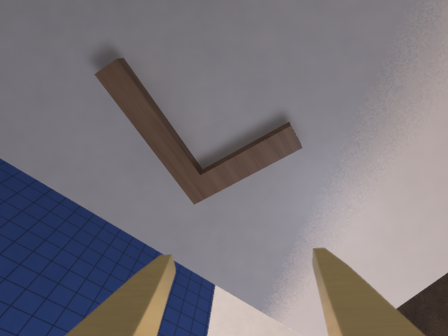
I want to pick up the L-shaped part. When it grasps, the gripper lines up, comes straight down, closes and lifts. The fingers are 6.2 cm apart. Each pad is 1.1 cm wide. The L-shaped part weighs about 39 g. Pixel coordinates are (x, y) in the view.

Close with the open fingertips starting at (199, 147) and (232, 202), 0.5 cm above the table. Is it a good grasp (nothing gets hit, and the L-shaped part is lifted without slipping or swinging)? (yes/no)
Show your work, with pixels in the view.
Way in: clear.
The fingers overlap it by 0.9 cm from their tips.
Width at the pads: 2.2 cm
Once gripped, the pads press on it head-on.
Weight: about 39 g
Center of mass: (198, 146), 3.3 cm horizontally from the middle of where it's gripped
The pads can hold that.
Answer: yes
